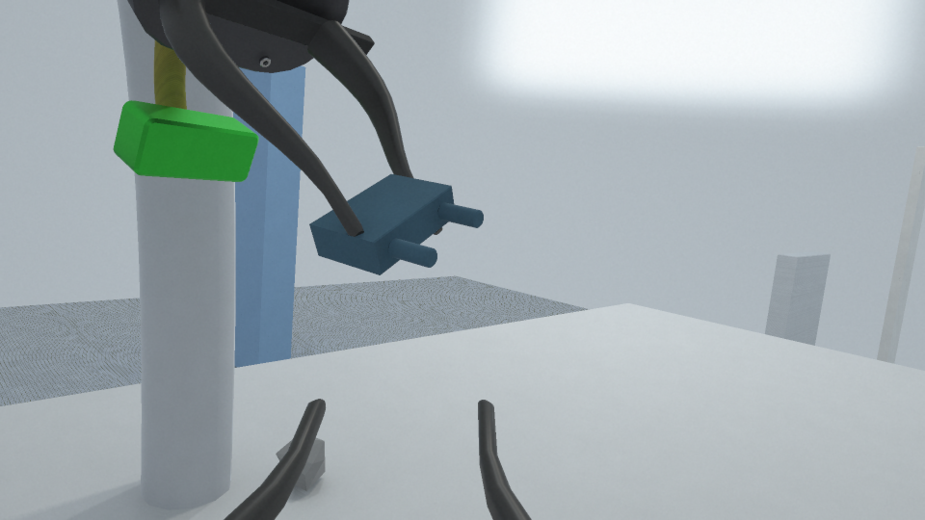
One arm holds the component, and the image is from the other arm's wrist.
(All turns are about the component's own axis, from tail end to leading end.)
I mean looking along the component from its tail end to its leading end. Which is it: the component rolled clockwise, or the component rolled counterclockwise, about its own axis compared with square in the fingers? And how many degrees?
clockwise, 27 degrees

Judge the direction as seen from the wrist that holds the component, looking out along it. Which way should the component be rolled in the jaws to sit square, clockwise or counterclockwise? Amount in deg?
counterclockwise, 27 degrees

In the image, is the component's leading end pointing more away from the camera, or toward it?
toward

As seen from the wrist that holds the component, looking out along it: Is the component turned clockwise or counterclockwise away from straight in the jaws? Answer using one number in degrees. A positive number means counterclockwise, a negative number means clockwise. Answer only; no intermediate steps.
-27
